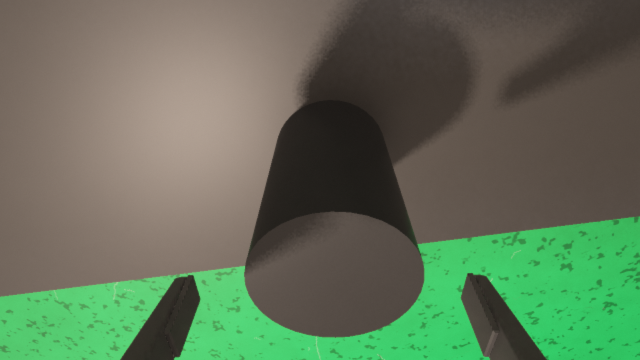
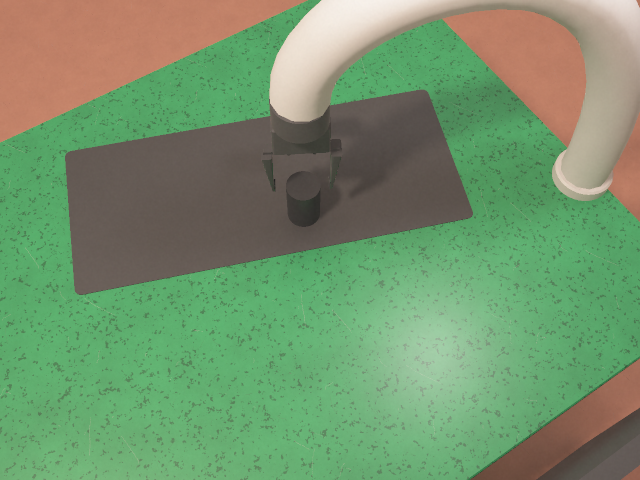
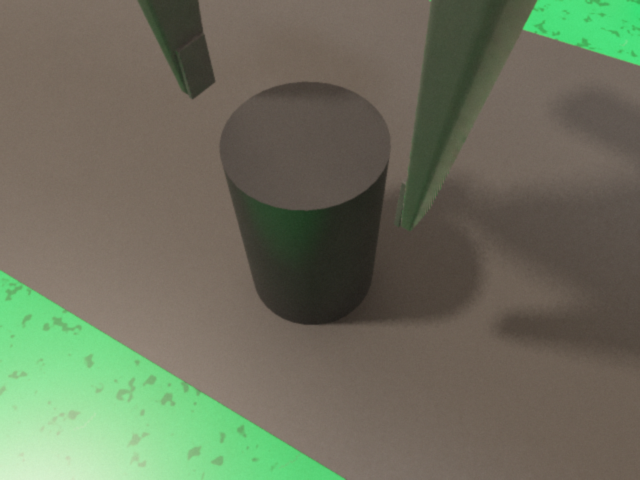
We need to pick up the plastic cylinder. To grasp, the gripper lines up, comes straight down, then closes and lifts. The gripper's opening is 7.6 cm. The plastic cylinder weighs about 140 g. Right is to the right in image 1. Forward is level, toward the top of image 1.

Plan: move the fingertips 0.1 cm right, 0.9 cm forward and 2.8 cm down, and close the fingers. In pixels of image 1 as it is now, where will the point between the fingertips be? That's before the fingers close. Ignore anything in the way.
(332, 203)

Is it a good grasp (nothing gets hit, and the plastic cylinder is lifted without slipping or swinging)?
Yes
